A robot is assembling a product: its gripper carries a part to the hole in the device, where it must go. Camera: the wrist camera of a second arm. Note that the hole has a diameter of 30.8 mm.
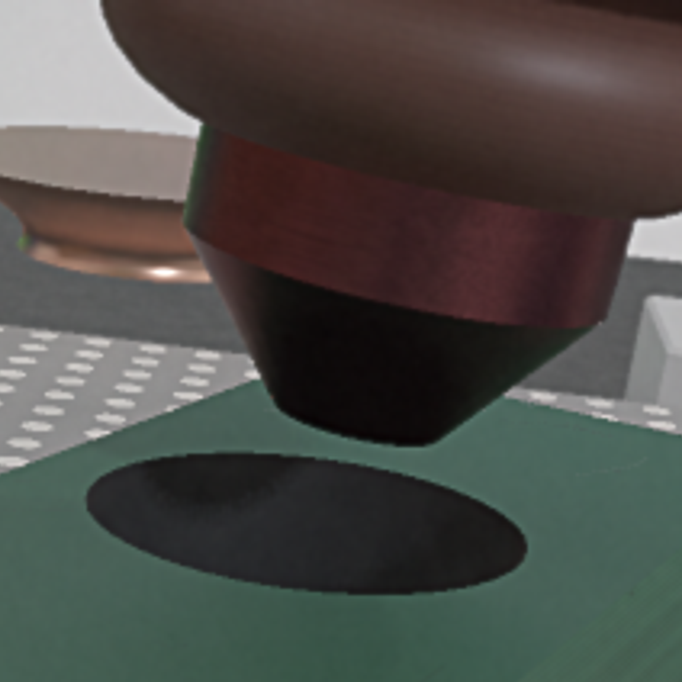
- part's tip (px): [356, 419]
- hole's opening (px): [306, 517]
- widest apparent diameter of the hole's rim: 443 px
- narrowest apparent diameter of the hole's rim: 133 px
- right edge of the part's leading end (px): [439, 437]
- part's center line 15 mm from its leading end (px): [413, 190]
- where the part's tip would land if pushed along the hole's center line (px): [342, 519]
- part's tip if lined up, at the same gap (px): [319, 416]
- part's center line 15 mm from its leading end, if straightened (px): [389, 187]
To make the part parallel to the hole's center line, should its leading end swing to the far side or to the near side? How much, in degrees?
far side, 1 degree
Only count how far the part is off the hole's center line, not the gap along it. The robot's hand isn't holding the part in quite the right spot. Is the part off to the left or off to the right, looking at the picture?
It's off to the right.
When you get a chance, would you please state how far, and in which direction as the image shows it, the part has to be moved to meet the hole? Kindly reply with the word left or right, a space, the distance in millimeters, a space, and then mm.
left 3 mm
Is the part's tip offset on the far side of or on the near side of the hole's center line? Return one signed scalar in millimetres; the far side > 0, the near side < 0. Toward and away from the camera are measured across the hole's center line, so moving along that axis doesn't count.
1
